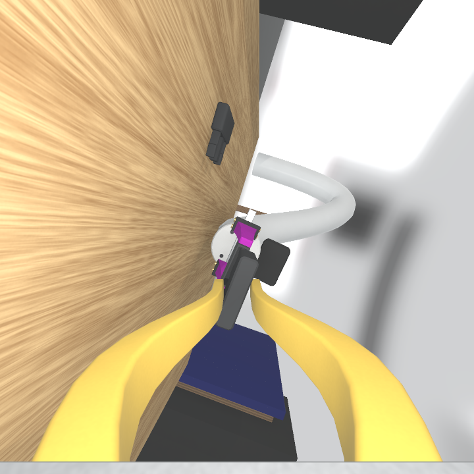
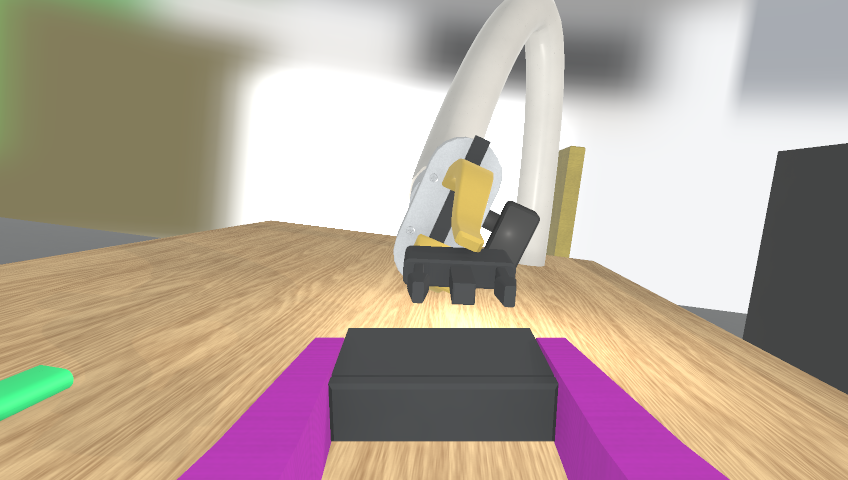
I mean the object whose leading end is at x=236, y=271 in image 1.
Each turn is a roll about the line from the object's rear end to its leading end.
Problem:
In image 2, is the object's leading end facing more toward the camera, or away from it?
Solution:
Toward

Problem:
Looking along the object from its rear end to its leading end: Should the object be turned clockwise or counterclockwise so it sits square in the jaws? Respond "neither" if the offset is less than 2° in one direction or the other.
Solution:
Counterclockwise

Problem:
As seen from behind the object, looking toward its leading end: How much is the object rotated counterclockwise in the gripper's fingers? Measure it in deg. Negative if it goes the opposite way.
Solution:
-21
